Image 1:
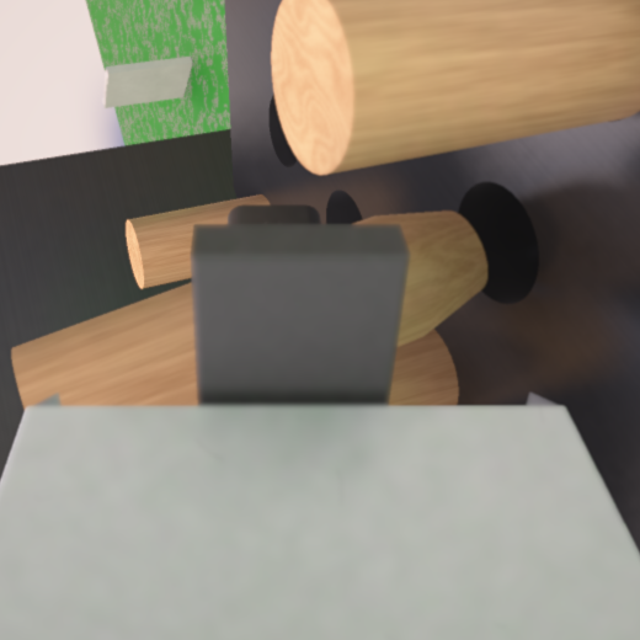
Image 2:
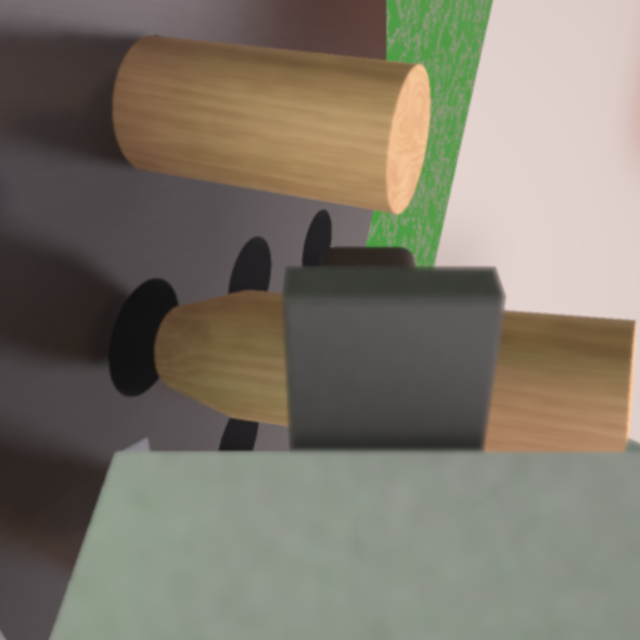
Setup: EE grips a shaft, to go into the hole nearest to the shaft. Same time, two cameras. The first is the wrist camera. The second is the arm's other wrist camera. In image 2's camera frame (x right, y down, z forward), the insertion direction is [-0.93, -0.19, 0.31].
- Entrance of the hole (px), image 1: x=494, y=243
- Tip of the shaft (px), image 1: x=460, y=251
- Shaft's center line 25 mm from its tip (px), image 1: x=338, y=298
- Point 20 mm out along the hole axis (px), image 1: x=401, y=265
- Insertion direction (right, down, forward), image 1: [0.93, -0.19, 0.31]
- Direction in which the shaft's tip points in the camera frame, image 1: [0.92, -0.33, 0.22]
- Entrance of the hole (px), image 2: x=146, y=337
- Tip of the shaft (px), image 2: x=180, y=346
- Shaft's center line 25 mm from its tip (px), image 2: x=300, y=360
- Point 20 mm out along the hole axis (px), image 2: x=240, y=361
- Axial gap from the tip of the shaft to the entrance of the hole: 7.5 mm
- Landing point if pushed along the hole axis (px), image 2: x=146, y=337
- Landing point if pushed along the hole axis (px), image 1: x=494, y=243
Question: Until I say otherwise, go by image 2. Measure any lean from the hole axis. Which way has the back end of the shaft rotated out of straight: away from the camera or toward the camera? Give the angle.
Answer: Toward the camera, 6°
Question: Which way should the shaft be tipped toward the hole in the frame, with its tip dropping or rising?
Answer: rising
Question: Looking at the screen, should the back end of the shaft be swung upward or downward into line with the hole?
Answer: downward
